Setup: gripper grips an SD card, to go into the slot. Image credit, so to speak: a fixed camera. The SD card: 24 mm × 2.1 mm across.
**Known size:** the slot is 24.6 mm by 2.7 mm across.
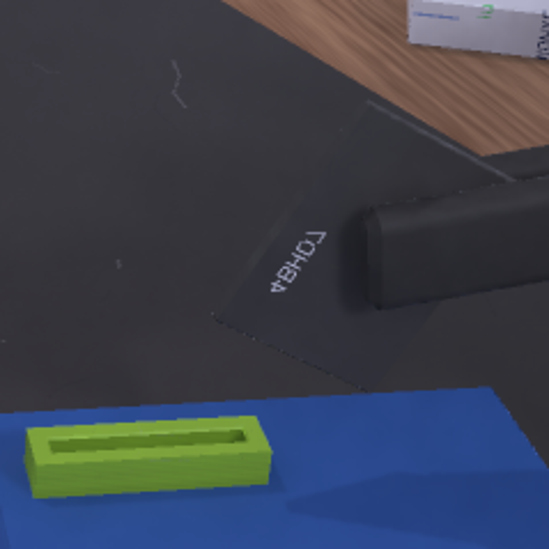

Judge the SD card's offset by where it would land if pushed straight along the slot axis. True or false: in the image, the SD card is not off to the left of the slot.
True
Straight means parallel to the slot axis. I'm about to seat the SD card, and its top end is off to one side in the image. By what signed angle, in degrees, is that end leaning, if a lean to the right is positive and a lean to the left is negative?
27°
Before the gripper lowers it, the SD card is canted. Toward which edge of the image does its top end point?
Right
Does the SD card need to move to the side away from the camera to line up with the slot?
No
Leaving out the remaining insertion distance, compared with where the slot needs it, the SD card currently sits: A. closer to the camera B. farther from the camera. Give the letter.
B
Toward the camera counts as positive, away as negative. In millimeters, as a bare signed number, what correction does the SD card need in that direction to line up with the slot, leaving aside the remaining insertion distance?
5.7
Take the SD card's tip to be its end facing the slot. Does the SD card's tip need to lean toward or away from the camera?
It needs to lean away from the camera.
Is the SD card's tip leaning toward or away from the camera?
It's leaning toward the camera.
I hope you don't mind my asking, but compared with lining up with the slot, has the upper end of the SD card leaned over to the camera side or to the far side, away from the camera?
Far side
